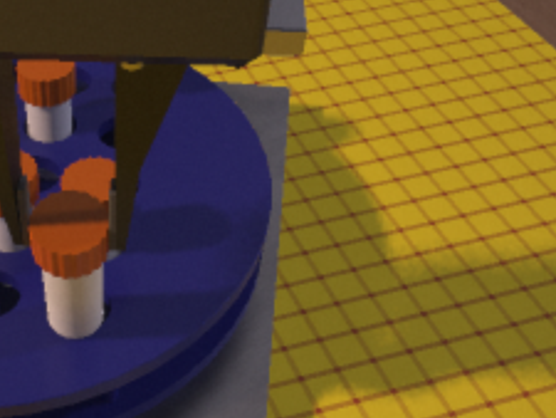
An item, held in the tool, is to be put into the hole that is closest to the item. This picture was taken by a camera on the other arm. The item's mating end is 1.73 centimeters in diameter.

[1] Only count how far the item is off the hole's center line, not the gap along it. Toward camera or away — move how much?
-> 5.4 mm away from the camera.

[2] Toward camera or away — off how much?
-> 5.4 mm toward the camera.

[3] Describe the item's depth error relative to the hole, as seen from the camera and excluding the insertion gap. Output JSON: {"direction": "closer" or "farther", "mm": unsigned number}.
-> {"direction": "closer", "mm": 5.4}

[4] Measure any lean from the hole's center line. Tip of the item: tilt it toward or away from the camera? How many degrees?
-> Toward, 9°

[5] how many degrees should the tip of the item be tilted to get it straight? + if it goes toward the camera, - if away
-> +9°

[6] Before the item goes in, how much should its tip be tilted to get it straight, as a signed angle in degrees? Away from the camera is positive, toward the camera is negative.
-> -9°
